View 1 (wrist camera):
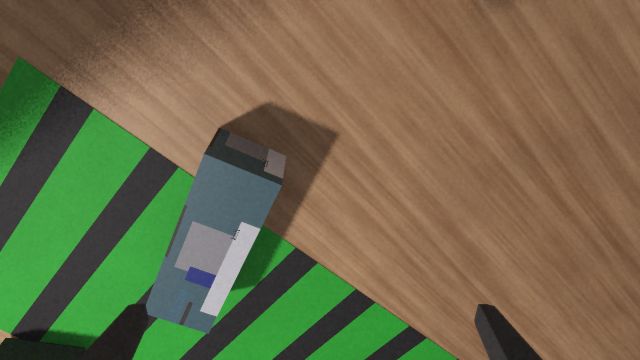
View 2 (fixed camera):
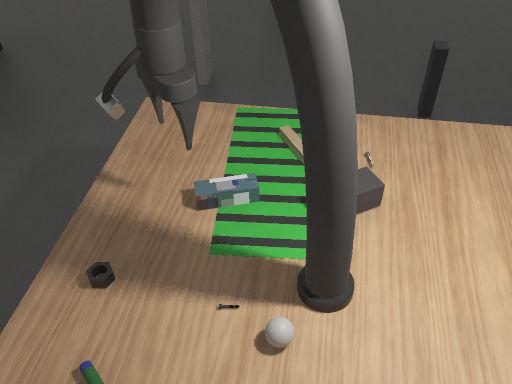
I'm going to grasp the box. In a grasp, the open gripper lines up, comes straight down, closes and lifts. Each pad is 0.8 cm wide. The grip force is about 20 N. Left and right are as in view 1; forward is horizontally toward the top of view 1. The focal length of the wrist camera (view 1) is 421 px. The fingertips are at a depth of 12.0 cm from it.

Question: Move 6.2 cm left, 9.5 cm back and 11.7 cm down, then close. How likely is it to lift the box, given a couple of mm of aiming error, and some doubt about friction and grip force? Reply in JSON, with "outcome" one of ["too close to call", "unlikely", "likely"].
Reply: {"outcome": "likely"}

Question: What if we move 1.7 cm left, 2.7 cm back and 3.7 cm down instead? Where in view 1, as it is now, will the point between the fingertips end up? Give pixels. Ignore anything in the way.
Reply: (269, 292)

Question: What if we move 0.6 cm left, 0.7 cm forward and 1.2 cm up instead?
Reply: (289, 326)

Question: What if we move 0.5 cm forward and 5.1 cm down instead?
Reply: (312, 204)

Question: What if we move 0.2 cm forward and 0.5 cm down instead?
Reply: (312, 295)

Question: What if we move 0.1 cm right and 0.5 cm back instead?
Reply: (316, 323)

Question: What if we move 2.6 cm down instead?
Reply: (312, 254)

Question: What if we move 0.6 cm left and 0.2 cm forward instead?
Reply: (290, 307)
